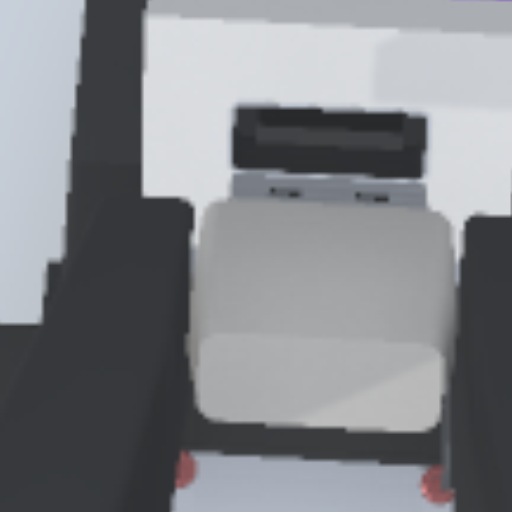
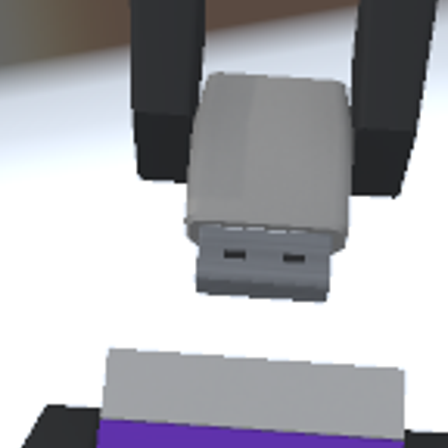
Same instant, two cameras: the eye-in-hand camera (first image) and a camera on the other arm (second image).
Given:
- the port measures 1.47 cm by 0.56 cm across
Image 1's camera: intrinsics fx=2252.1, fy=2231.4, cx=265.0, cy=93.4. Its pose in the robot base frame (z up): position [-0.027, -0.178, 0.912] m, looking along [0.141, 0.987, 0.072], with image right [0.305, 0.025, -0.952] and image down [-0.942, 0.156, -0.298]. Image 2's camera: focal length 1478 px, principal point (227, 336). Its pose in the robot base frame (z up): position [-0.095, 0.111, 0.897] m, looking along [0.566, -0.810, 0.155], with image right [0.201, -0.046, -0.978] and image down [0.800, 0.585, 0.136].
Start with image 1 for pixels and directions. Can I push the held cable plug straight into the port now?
Yes. It's lined up and straight, so slide it straight in.

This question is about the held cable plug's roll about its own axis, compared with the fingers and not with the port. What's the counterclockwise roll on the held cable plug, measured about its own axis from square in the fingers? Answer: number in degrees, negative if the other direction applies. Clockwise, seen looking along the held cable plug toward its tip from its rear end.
0.0
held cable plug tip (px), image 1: (327, 206)
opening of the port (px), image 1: (329, 142)
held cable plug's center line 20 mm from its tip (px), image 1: (321, 351)
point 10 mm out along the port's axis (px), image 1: (326, 202)
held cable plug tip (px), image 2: (261, 291)
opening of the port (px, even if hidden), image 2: (253, 389)
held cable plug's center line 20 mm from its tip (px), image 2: (273, 121)
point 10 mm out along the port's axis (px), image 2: (260, 298)
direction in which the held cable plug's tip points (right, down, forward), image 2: [-0.07, 0.94, -0.34]
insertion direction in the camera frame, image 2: [-0.07, 0.94, -0.34]
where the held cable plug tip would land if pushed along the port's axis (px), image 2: (254, 390)
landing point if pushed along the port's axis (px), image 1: (331, 140)

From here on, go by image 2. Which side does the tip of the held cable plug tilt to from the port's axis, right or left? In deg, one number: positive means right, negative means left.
-0.1
